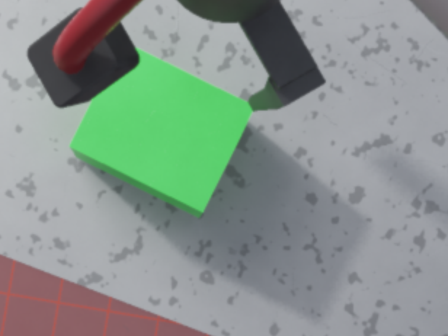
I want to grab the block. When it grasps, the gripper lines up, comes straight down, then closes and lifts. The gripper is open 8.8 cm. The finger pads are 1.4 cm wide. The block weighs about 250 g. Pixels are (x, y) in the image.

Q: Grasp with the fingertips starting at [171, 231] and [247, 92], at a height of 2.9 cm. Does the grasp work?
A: Yes.
